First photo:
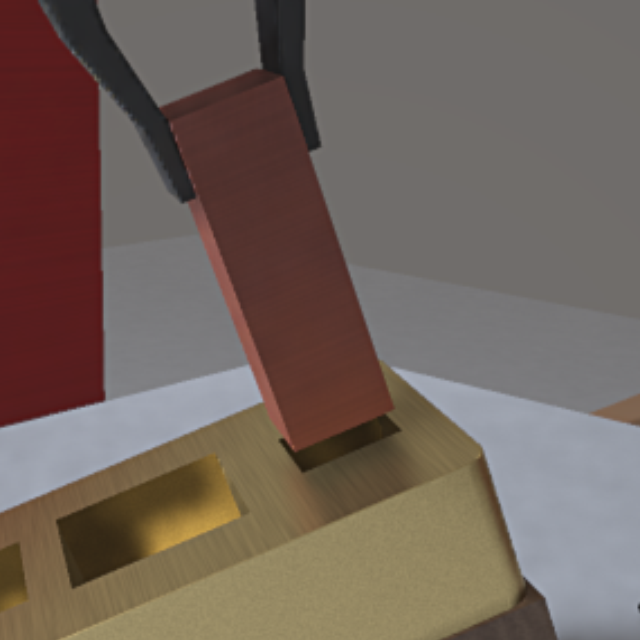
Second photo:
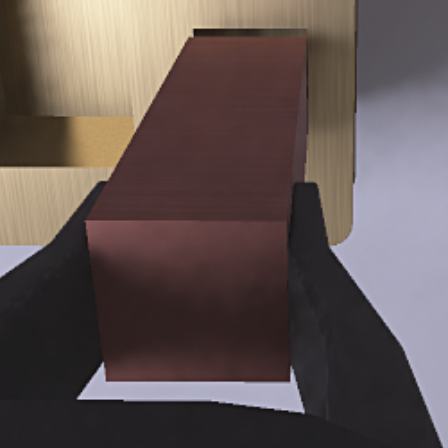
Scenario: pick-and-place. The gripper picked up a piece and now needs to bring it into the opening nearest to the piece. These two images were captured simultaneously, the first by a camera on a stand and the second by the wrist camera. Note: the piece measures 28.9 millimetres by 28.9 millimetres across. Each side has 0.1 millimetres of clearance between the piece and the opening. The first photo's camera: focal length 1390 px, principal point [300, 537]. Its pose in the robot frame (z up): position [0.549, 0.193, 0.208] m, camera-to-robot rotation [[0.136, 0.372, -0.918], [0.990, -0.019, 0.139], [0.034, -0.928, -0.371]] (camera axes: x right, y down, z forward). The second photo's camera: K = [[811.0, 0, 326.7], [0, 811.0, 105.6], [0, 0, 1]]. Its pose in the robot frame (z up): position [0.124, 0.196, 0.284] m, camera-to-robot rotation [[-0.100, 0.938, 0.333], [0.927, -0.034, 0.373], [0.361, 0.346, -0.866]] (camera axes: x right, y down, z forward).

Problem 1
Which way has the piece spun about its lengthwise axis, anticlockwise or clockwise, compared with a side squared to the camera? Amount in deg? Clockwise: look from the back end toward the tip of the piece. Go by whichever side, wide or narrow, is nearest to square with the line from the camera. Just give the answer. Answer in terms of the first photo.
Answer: anticlockwise, 8.6°
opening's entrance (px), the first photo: [338, 435]
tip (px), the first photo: [330, 414]
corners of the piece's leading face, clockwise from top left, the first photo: [270, 419], [363, 379], [395, 409], [294, 451]
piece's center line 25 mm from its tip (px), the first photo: [301, 331]
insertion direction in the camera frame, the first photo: [0.33, 0.84, 0.43]
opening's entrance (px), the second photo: [252, 82]
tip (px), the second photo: [249, 91]
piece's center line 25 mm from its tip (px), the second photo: [238, 131]
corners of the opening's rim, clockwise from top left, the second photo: [192, 28], [307, 28], [308, 134], [199, 133]
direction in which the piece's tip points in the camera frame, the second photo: [0.01, -0.37, 0.93]
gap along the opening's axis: 0.65 cm
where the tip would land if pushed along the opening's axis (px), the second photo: [252, 82]
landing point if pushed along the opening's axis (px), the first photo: [338, 435]
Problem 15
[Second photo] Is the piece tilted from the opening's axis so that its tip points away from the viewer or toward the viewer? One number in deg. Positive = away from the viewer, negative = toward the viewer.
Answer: -0.2
